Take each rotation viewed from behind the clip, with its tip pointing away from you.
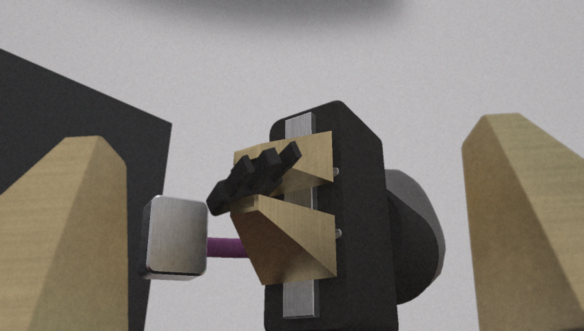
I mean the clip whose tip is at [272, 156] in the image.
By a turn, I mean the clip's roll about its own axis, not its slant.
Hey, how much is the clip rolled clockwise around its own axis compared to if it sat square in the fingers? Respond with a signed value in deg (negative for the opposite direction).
27
